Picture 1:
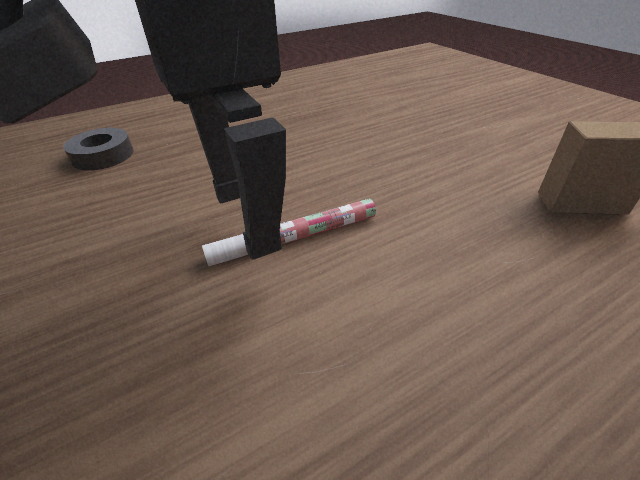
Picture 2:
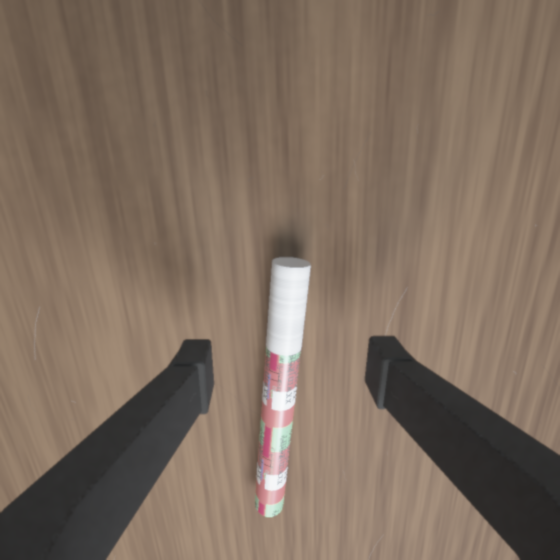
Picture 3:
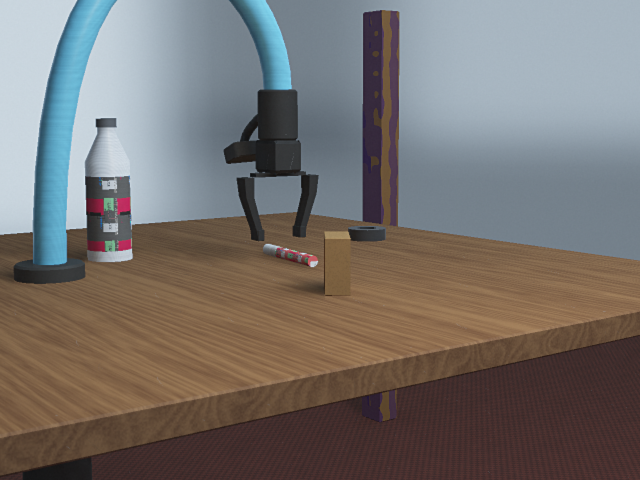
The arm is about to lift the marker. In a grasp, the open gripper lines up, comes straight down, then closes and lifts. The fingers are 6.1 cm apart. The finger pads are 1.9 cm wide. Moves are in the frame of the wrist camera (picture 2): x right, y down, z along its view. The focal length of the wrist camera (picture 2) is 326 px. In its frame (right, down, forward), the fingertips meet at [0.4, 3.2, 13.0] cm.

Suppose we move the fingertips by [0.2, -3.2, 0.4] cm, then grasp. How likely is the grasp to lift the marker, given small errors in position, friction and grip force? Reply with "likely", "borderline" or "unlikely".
unlikely
